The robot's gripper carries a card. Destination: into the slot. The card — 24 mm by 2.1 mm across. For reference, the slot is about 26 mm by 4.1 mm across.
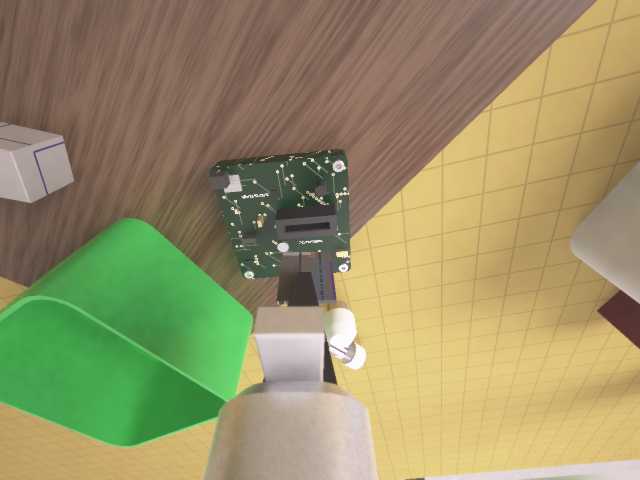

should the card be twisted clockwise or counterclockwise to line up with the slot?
counterclockwise
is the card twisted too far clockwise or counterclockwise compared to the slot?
clockwise
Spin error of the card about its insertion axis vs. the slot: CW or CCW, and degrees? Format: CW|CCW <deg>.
CW 5
